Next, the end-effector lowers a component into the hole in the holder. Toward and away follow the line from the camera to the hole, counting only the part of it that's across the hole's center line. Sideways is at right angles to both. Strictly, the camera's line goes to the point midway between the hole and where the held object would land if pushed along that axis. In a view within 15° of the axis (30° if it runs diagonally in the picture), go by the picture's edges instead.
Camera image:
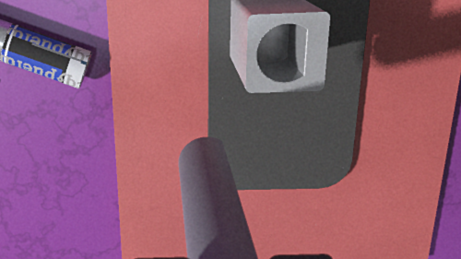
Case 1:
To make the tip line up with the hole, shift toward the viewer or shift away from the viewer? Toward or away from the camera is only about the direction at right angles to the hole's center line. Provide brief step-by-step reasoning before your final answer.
Tip at [205, 162], hole at [286, 53]
Gap along the axis ≈ 21.8 mm
Pushed straight in, it lands at [201, 133]
Its miss has a component of 38.1 px away from the viewer
Scale that way ≈ 3.29 px/mm
Offset = 38.1 / 3.29 = 11.6 mm
So: toward

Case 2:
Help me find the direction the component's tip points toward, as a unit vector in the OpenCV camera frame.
[0.04, -0.38, 0.92]

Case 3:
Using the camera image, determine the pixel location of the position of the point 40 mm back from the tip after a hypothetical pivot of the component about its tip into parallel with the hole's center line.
[219, 239]
